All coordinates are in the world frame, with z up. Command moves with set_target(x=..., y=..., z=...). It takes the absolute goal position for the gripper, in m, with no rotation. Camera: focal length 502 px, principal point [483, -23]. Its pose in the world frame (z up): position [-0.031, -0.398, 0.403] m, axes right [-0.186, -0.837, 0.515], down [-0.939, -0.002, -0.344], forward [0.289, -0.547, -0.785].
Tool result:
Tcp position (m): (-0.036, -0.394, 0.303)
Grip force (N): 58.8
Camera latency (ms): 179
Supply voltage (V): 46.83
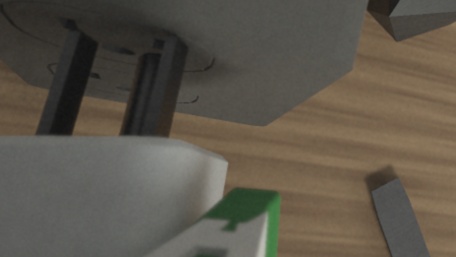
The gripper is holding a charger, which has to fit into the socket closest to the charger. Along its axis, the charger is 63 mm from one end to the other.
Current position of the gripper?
(-0.036, -0.394, 0.303)

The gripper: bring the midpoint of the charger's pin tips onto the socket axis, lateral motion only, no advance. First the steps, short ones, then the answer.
Now at (-0.036, -0.394, 0.303)
Move by (0.002, 0.004, -0.007)
x: -0.036 + 0.002 = -0.034
y: -0.394 + 0.004 = -0.390
z: 0.303 - 0.007 = 0.296
=> set_target(x=-0.034, y=-0.390, z=0.296)
